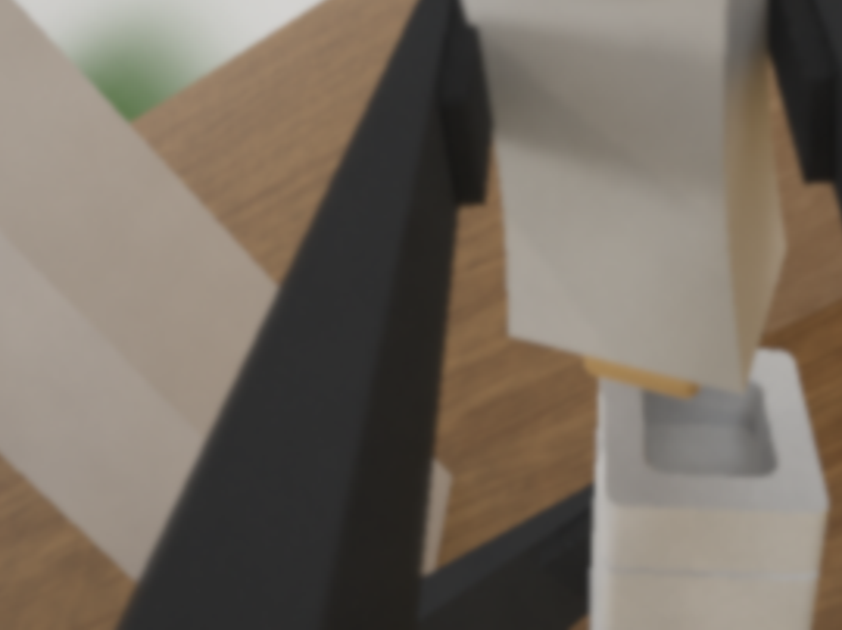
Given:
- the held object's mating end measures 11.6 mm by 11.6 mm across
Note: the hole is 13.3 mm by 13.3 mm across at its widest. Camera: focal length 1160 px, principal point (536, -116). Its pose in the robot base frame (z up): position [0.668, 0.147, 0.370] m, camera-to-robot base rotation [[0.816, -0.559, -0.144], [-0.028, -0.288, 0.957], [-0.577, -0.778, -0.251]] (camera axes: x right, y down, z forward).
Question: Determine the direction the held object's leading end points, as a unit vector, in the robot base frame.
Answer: [-0.48, 0.16, -0.86]
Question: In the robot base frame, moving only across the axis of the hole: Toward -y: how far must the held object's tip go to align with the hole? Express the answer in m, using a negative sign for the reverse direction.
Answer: -0.0021
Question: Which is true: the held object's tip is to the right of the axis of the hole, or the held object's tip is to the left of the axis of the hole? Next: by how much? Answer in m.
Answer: Left, 0.0057 m
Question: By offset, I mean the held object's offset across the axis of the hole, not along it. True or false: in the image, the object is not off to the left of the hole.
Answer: False
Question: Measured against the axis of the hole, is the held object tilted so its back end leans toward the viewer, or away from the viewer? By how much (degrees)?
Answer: Toward, 7 degrees
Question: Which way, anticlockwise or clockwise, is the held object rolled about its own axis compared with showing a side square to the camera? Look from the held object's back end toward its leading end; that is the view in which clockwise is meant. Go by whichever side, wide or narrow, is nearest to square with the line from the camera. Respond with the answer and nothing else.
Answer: Clockwise
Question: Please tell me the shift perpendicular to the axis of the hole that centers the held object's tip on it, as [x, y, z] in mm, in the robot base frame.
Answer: [5.2, 2.1, -3.6]
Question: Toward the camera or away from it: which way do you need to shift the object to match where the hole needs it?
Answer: Away
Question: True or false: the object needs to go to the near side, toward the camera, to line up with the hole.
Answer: False
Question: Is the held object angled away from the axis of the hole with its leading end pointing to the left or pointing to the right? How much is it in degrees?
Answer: Right, 6 degrees
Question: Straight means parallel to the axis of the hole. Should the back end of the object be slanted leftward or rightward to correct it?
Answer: It should be slanted rightward.
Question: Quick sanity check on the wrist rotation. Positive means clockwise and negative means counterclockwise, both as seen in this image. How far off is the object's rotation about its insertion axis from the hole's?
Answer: 21°
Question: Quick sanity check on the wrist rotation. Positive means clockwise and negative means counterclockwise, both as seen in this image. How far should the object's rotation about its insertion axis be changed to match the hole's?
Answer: -21°
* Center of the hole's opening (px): (706, 422)
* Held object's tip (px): (655, 343)
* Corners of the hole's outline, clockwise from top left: (640, 373), (759, 377), (779, 476), (647, 471)
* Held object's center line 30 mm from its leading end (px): (635, 99)
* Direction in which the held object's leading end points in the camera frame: [0.11, 0.89, 0.44]
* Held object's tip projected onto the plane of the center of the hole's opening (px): (649, 438)
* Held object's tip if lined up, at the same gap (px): (714, 327)
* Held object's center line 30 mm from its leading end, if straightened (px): (672, 79)
